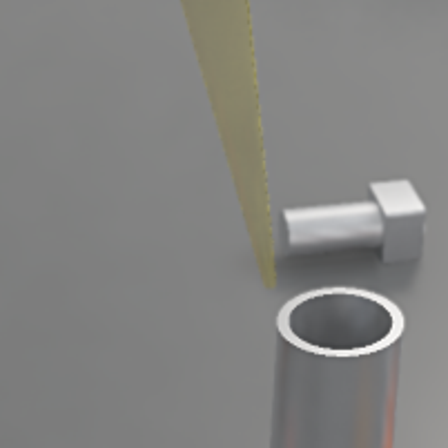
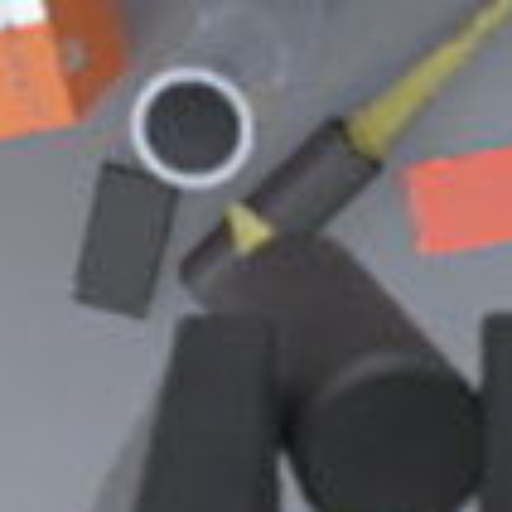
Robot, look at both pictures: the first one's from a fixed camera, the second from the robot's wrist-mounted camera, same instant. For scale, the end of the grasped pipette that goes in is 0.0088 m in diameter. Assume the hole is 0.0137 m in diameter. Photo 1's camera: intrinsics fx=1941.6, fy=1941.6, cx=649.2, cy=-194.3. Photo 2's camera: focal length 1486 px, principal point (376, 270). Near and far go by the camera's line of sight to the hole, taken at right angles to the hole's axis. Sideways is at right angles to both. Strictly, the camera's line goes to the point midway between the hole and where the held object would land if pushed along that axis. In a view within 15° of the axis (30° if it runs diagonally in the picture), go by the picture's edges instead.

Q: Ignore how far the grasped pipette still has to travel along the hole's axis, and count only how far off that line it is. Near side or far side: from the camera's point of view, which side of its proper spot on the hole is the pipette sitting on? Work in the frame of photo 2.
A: Far side
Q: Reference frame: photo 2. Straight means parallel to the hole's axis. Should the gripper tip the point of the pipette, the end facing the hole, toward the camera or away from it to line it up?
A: Toward the camera
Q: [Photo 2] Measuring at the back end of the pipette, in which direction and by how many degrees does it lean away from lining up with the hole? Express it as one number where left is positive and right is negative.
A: -10°
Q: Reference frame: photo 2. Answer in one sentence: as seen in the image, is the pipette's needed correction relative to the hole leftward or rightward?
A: Its needed correction is leftward.
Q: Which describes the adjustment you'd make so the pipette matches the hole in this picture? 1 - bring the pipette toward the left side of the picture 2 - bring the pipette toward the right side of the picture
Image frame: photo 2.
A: 1
